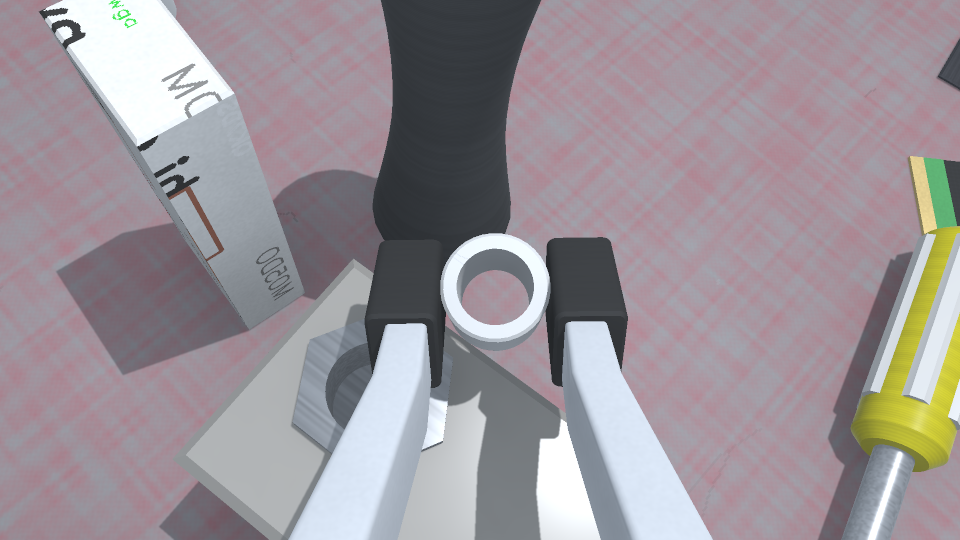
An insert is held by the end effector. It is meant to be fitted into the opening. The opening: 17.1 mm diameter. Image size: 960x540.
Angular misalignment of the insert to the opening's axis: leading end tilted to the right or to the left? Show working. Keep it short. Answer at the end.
Leading end at [495, 302]
10 mm back along its center line: [495, 294]
If it were straight, that would be at [501, 281]
The difference has a component of 5.4 px to the left
At about 6.12 px/mm, that's 5.4 / 6.12 = 0.9 mm
Its back end leans asin(0.9 / 10) = 5° that way, so its leading end points to the right
=> right
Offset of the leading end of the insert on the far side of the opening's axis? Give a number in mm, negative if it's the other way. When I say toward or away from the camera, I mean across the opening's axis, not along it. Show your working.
Leading end at [495, 302], opening at [375, 389]
Gap along the axis ≈ 6.9 mm
Pushed straight in, it lands at [491, 316]
Its miss has a component of 83.3 px further from the camera
Scale that way ≈ 5.37 px/mm
Offset = 83.3 / 5.37 = 15.5 mm
=> 15.5
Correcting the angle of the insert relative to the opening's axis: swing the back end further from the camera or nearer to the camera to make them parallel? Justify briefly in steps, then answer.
Leading end at [495, 302]
10 mm back along its center line: [495, 294]
If it were straight, that would be at [501, 281]
The difference has a component of 13.2 px nearer to the camera
At about 5.68 px/mm, that's 13.2 / 5.68 = 2.3 mm
Its back end leans asin(2.3 / 10) = 13° that way, so its leading end points further from the camera
=> further
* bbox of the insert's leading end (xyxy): [447, 256, 543, 350]
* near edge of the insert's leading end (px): [492, 350]
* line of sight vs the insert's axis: 8 degrees
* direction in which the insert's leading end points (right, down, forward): [0.02, 0.18, 0.98]
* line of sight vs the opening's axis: 14 degrees
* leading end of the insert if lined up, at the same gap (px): [373, 378]
